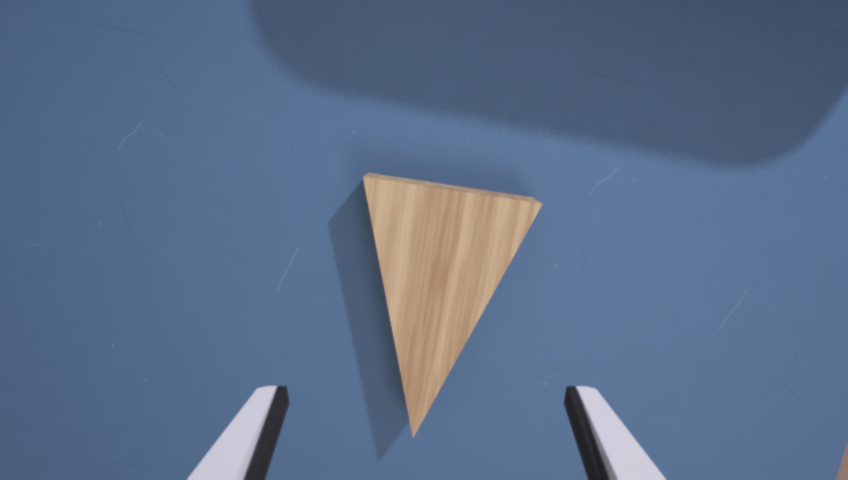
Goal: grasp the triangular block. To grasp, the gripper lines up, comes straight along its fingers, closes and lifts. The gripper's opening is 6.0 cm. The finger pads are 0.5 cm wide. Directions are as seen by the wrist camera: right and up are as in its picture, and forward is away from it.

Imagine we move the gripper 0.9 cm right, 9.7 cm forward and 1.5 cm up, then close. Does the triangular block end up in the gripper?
Yes

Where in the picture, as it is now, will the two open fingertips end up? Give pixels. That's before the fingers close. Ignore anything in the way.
[373, 285] and [519, 285]

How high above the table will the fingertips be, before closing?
1.4 cm
